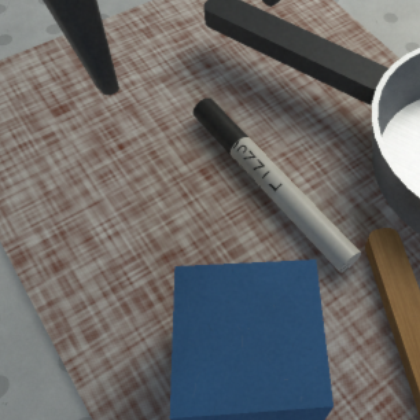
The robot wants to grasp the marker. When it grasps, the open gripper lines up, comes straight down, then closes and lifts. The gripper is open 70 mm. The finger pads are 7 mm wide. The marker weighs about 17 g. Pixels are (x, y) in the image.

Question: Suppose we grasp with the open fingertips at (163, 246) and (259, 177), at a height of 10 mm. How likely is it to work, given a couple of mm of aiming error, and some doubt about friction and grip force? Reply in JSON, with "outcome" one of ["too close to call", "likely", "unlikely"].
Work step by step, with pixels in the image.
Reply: Way in: a finger hits the marker at (267, 169).
Answer: {"outcome": "unlikely"}
